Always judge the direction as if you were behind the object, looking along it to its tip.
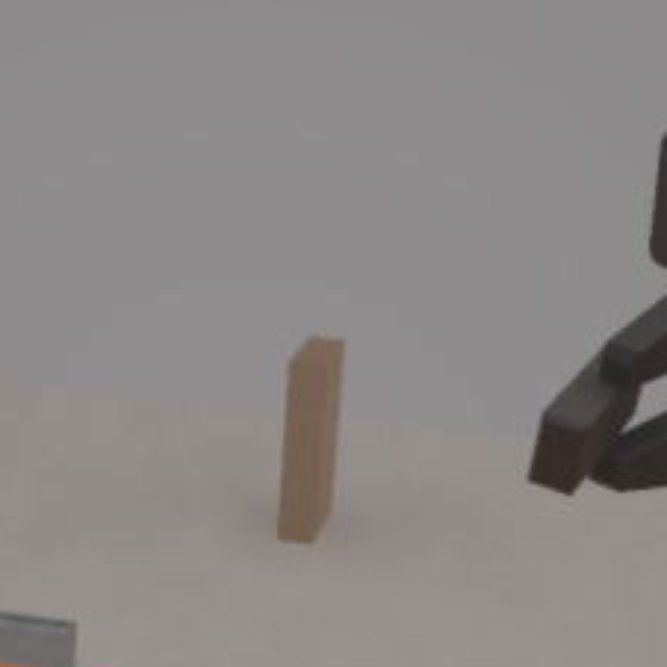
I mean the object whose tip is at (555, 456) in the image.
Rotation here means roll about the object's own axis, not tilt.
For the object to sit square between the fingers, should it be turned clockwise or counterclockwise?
Clockwise
